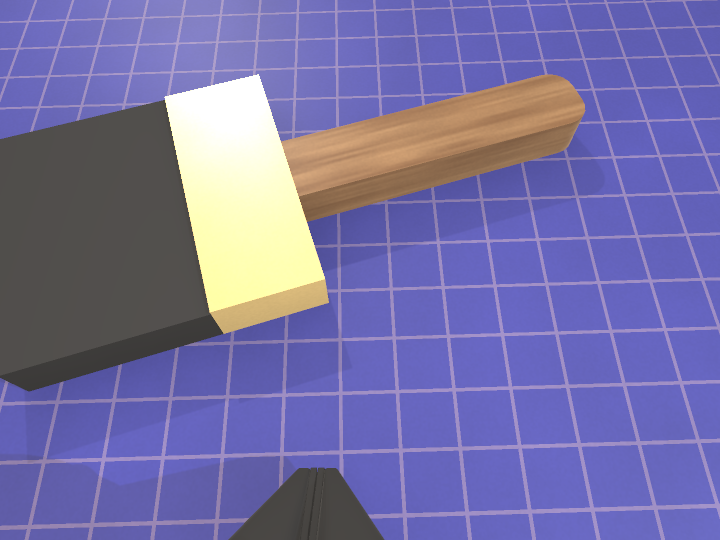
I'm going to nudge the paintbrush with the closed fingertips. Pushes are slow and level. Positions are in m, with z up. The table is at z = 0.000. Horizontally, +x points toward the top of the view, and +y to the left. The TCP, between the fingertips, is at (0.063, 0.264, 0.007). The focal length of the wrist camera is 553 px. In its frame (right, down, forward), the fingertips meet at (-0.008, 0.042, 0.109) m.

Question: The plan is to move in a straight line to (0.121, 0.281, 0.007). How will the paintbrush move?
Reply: It slides along with almost no turn.

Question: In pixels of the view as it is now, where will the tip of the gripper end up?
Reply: (255, 234)

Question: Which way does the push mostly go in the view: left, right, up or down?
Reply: up

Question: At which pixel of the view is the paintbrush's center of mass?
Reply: (245, 194)
